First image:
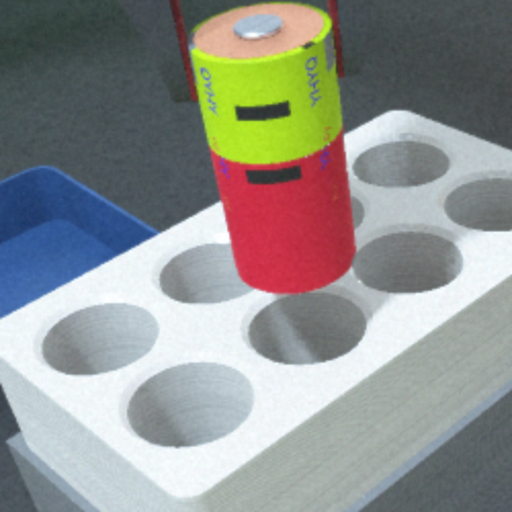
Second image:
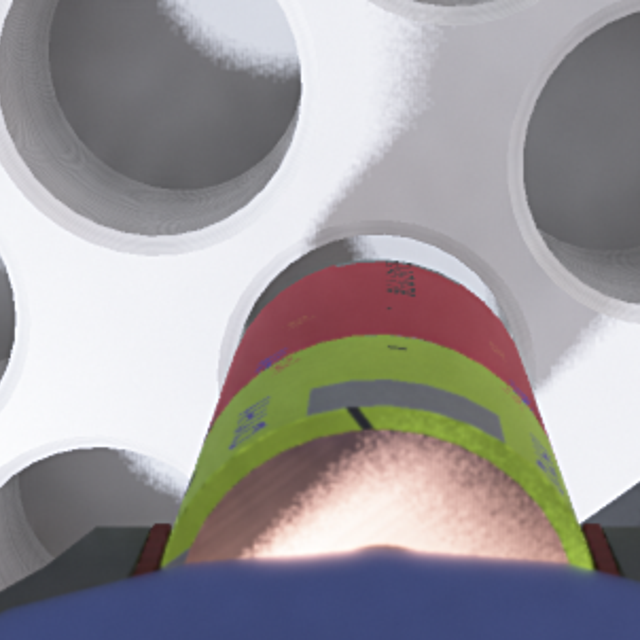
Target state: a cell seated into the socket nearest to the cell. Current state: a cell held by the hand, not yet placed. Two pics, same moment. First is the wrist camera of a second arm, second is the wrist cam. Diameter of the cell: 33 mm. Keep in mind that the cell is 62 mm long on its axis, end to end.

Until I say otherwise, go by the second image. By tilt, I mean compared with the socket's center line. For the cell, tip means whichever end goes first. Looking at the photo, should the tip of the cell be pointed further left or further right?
It should be pointed further left.

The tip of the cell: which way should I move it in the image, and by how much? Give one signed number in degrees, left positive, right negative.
2°

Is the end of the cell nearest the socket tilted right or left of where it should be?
right

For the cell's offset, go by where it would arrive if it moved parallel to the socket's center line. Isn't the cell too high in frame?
Yes

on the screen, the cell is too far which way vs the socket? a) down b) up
b

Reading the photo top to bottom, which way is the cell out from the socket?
Toward the top

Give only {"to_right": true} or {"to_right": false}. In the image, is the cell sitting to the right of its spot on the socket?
{"to_right": false}

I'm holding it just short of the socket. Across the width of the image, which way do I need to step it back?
To the right.

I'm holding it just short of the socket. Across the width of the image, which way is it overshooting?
To the left.
